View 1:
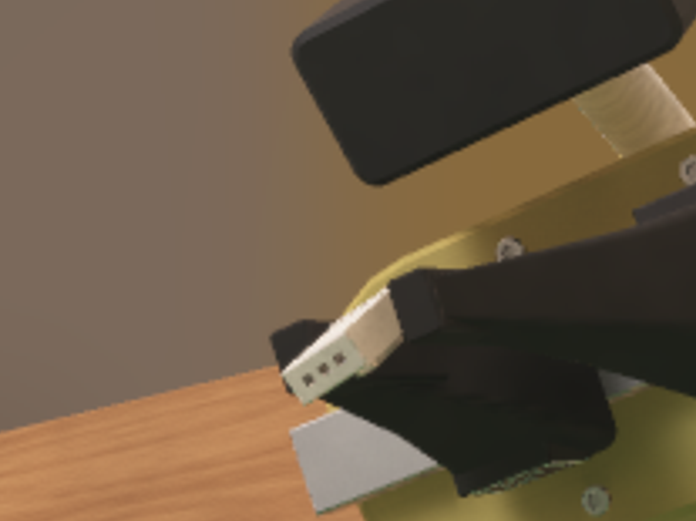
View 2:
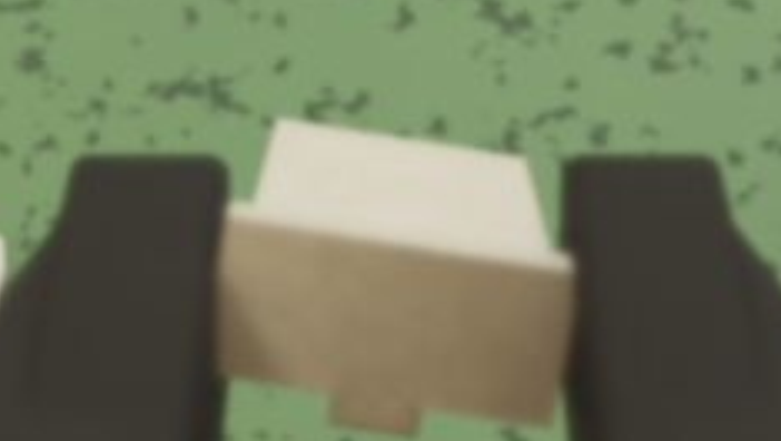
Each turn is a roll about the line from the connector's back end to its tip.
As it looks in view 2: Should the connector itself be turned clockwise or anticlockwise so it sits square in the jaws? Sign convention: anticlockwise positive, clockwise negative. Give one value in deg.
9

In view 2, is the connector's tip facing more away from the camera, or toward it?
Away

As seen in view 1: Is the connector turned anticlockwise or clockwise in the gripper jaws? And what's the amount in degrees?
9° anticlockwise

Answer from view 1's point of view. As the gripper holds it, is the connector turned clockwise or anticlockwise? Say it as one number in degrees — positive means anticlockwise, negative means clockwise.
9

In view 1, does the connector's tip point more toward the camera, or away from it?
Toward
